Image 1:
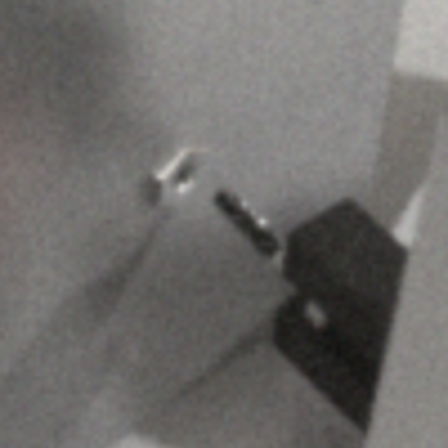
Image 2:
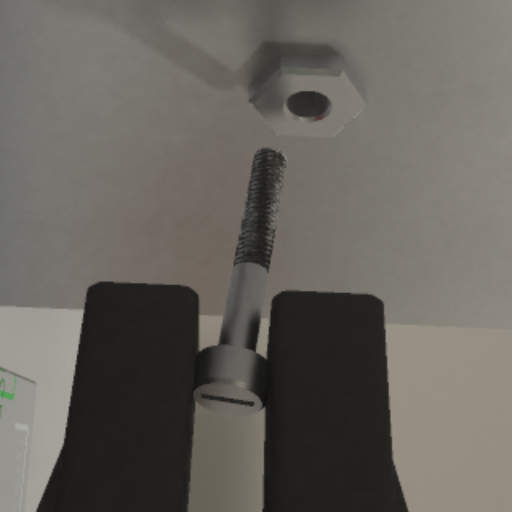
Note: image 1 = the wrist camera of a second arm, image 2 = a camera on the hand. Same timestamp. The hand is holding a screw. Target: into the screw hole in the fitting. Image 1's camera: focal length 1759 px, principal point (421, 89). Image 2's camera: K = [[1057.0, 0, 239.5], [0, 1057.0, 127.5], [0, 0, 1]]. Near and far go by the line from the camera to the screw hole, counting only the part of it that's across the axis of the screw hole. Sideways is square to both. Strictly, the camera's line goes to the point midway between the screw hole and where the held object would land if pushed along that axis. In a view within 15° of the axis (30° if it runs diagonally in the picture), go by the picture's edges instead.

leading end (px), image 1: (220, 193)
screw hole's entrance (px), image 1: (185, 177)
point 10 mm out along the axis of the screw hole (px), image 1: (238, 224)
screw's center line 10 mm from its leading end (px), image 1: (270, 246)
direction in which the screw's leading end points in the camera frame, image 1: [-0.68, -0.65, 0.35]
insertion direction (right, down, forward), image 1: [-0.72, -0.55, 0.42]
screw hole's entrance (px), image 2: (307, 106)
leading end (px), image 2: (270, 157)
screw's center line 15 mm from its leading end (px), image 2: (244, 307)
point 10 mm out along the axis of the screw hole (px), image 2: (307, 203)
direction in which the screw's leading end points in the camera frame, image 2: [0.16, -0.75, 0.64]
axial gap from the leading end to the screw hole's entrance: 2.9 mm
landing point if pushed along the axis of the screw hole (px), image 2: (271, 131)
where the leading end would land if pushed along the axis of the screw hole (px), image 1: (205, 180)
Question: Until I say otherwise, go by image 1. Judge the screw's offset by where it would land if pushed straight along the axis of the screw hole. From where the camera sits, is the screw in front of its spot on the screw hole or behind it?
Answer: behind
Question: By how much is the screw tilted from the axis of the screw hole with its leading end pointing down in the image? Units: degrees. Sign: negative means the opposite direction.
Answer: -5
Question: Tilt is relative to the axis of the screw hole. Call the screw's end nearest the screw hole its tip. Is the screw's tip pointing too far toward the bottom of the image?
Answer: No
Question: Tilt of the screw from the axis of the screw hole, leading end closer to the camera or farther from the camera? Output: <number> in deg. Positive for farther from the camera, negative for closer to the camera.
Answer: -5
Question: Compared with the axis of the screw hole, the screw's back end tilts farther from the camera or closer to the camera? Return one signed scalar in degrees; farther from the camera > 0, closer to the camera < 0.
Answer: +5
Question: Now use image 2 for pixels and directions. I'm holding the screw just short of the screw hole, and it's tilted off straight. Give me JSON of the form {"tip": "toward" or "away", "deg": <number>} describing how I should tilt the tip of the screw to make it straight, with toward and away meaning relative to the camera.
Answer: {"tip": "toward", "deg": 2}
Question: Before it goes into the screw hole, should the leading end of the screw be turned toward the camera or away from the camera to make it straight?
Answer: toward
